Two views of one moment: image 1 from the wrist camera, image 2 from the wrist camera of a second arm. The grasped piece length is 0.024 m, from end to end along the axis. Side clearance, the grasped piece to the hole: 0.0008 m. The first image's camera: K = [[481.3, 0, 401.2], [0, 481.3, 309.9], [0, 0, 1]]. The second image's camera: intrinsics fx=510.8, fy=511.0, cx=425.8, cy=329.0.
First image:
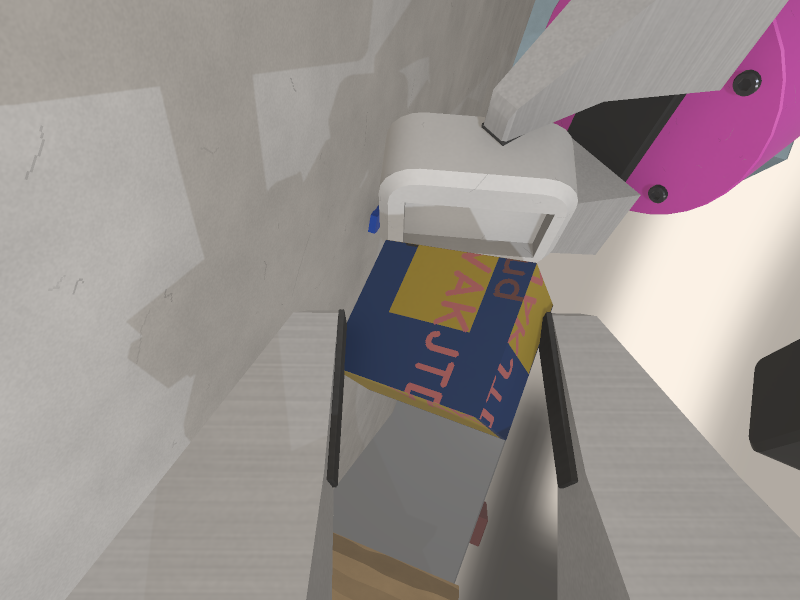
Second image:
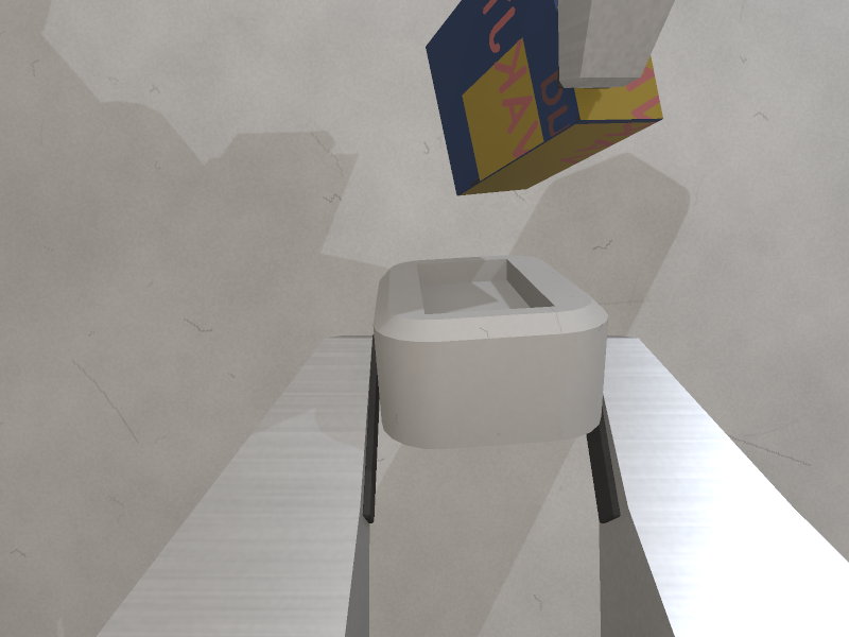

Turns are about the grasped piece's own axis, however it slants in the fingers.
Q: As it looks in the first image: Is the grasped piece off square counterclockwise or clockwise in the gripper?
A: Counterclockwise
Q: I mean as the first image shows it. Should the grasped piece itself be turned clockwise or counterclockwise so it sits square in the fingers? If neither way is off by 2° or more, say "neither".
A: Clockwise
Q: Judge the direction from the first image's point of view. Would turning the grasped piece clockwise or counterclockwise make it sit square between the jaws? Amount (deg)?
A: Clockwise, 28.4°
